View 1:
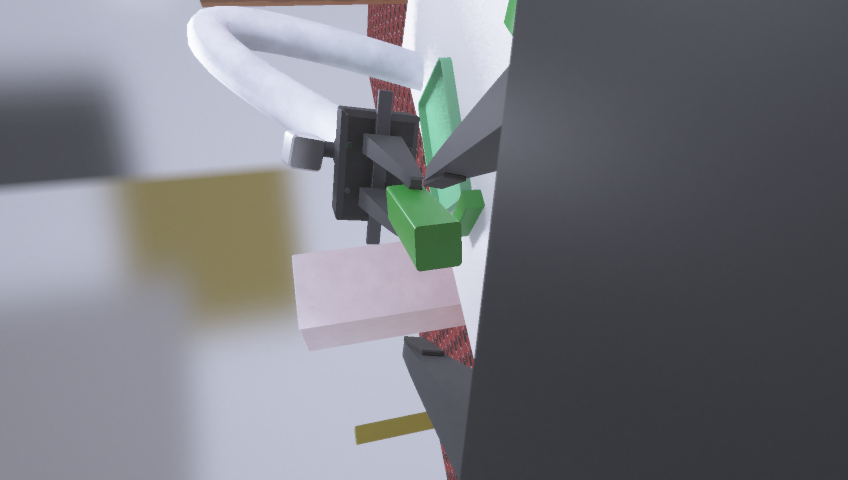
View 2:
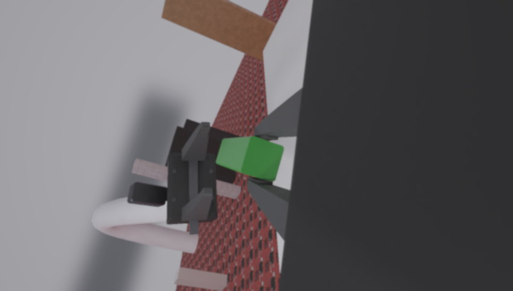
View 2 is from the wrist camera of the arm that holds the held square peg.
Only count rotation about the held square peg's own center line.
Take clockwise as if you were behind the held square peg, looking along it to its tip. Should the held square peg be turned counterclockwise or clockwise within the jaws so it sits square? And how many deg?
counterclockwise, 9°
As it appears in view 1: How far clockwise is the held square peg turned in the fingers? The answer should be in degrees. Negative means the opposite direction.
-9
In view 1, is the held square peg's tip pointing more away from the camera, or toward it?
toward
